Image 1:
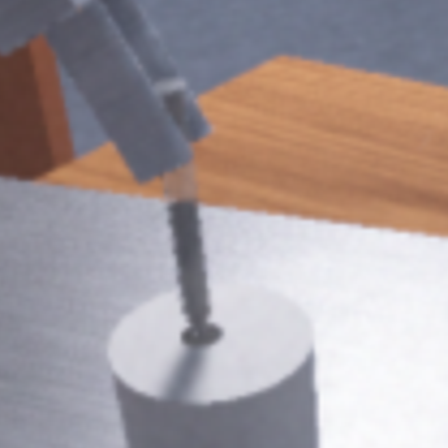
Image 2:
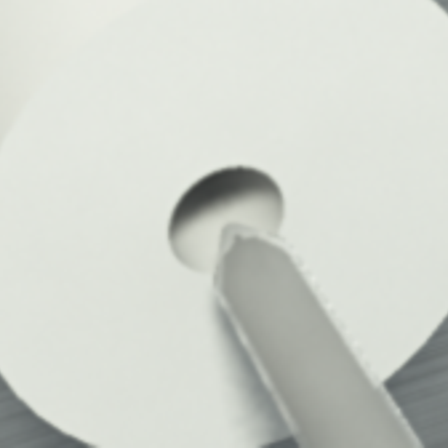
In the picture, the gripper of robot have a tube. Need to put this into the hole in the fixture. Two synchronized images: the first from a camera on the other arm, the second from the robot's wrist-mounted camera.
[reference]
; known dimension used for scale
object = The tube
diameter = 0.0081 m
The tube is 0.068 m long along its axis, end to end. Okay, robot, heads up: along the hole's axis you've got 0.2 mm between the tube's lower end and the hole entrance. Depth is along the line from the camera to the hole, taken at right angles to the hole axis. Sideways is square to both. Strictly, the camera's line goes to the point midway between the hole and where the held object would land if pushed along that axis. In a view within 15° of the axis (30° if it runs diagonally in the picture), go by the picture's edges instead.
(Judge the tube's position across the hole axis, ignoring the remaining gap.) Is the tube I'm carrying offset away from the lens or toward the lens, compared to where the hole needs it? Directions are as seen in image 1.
It's offset toward the lens.
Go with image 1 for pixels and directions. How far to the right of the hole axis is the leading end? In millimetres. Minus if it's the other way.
-0.4
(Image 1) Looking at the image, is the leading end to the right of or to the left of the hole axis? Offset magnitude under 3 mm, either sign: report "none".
none
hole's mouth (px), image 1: [202, 334]
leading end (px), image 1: [200, 337]
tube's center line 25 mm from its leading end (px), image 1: [189, 254]
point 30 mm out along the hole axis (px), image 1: [188, 234]
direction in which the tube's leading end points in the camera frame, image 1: [0.09, 0.82, 0.57]
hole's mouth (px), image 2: [227, 220]
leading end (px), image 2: [231, 231]
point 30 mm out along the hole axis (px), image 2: [342, 412]
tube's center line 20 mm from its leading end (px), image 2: [303, 352]
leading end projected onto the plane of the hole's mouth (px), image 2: [230, 230]
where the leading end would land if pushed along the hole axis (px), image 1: [200, 337]
